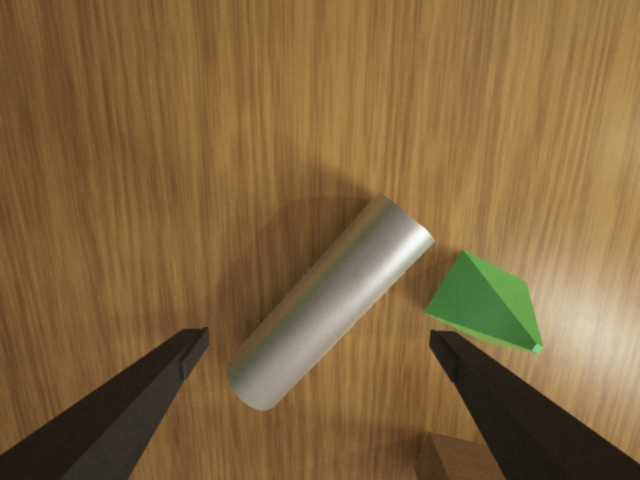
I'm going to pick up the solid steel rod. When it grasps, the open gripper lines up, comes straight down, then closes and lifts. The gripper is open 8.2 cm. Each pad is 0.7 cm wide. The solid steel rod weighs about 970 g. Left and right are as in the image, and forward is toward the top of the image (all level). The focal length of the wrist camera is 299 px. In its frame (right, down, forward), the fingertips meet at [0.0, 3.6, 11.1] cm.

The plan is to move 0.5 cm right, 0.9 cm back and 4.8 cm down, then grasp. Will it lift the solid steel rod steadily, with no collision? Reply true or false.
false
